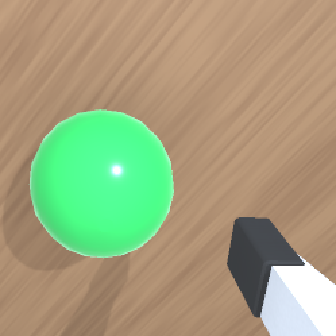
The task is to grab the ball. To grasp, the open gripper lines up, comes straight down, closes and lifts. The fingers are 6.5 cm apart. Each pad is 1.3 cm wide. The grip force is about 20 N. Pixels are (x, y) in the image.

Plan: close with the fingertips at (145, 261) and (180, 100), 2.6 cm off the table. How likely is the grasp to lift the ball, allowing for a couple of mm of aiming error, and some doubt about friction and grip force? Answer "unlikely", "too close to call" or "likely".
too close to call
